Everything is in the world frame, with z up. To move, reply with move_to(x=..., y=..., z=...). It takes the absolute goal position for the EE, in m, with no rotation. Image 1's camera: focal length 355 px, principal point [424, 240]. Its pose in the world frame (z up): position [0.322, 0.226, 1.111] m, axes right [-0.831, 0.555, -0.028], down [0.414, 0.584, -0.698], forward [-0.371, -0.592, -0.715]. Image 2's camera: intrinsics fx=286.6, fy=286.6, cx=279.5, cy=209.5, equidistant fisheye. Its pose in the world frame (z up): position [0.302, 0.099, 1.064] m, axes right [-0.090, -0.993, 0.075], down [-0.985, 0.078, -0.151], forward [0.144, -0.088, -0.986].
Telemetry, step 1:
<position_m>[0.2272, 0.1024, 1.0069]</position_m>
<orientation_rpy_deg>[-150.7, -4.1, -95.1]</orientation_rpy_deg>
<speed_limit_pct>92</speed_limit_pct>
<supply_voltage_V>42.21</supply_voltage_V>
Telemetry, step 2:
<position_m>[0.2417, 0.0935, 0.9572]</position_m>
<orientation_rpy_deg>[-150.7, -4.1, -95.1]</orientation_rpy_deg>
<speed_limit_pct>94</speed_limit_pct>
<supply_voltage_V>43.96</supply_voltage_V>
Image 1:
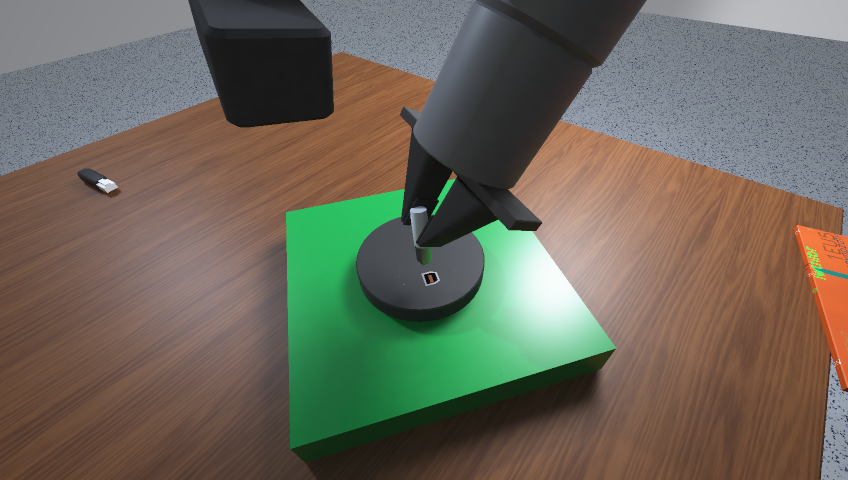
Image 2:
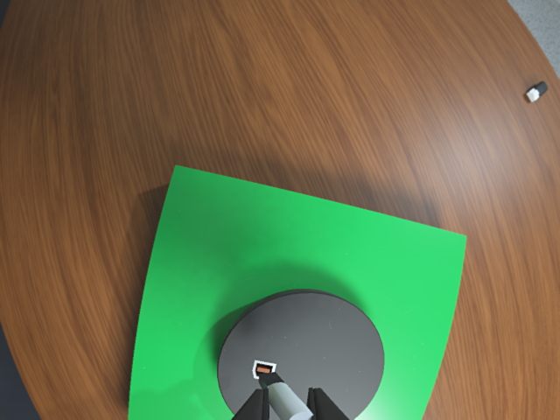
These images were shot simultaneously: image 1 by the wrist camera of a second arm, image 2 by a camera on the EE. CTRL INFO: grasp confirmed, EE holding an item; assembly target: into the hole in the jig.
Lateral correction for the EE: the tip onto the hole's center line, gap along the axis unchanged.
move_to(x=0.2383, y=0.0949, z=0.9572)
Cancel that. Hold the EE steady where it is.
move_to(x=0.2417, y=0.0935, z=0.9572)
